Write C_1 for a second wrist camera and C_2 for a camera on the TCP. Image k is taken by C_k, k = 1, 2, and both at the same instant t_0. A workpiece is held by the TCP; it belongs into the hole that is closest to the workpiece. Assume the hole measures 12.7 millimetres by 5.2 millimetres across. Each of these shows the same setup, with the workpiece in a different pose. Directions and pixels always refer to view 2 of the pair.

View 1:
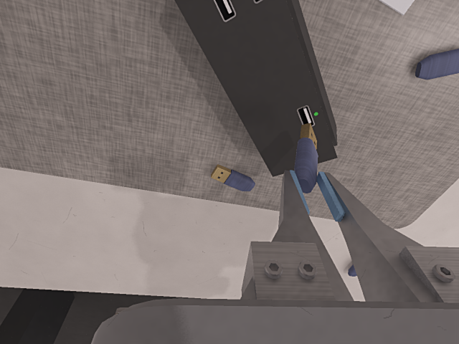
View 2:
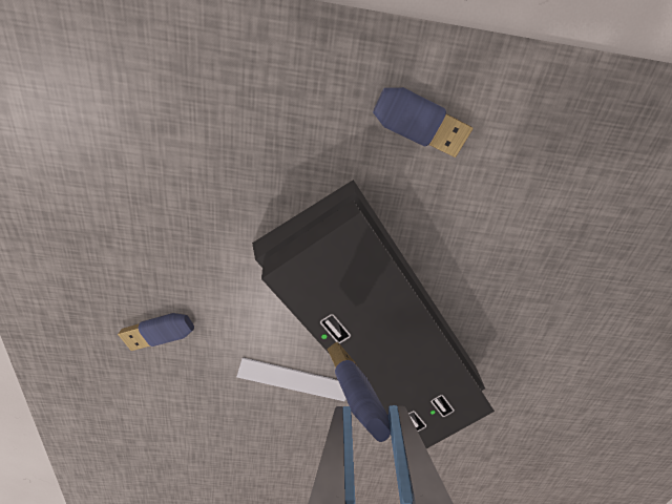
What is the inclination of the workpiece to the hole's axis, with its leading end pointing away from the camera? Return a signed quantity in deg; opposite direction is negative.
5
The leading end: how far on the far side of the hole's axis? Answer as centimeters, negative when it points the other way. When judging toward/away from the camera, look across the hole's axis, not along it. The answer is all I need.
0.00

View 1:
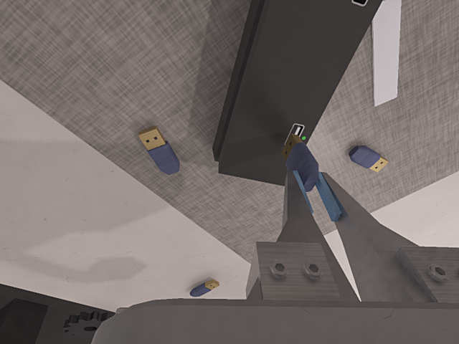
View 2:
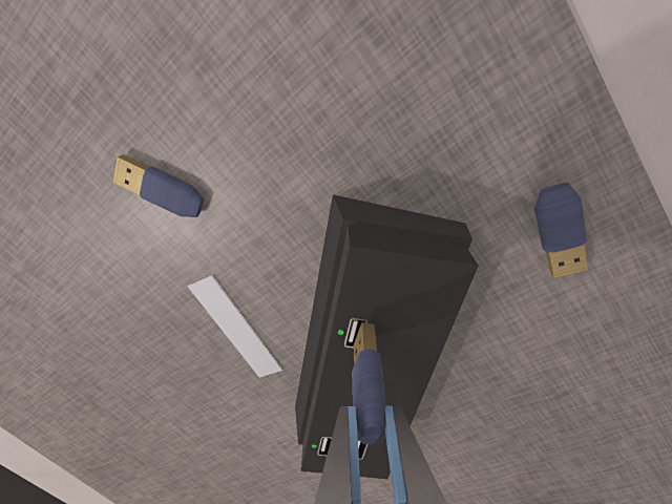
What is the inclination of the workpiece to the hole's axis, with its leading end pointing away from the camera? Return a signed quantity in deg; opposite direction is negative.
-5
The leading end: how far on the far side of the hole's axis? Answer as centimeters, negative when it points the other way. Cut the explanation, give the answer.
-0.28

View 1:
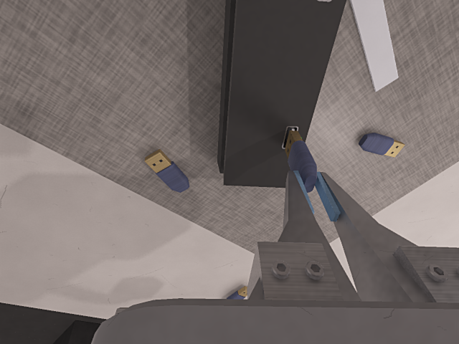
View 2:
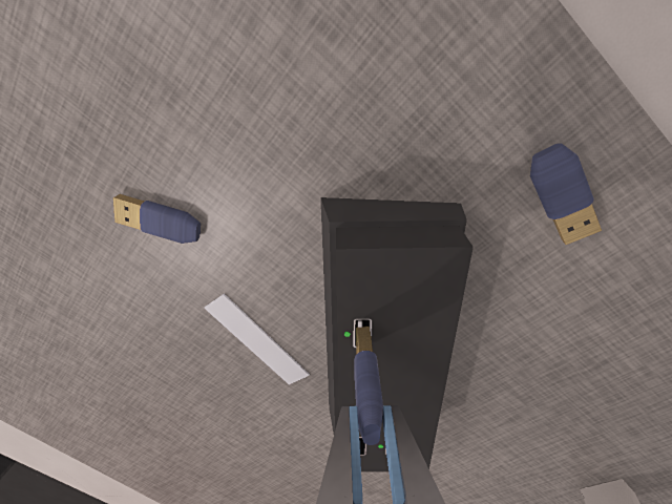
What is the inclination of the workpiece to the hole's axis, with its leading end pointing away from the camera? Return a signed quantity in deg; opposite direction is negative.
0
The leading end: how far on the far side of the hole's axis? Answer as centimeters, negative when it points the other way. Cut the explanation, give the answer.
0.00

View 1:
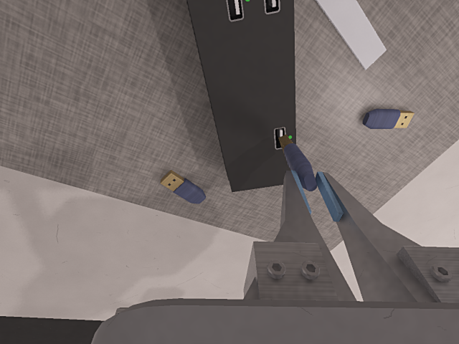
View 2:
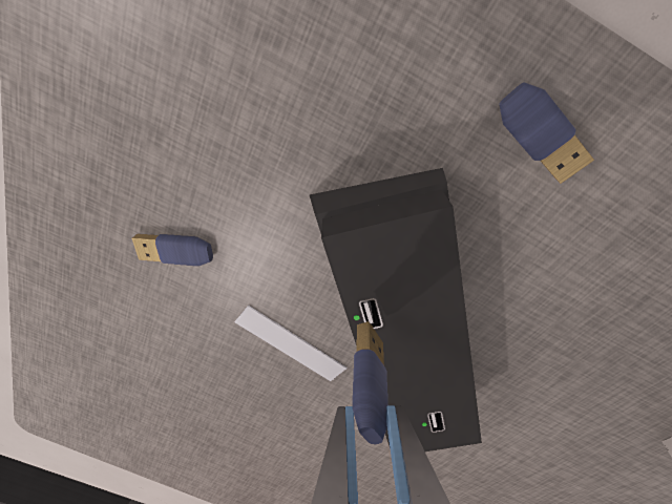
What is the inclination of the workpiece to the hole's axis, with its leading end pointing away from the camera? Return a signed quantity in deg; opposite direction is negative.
-6
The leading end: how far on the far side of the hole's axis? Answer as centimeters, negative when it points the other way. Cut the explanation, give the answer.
0.11
